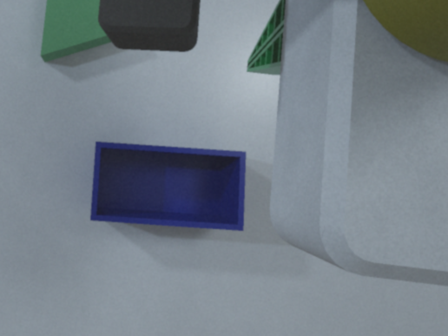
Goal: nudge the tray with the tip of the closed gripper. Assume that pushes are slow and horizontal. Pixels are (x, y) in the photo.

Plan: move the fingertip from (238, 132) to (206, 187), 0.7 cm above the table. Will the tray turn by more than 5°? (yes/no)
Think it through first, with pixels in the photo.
In the photo, it goes mostly down.
The center of mass is at (162, 183).
The push's line passes right of the center of mass.
Pushing down, right of the center of mass, turns it clockwise.
Answer: yes
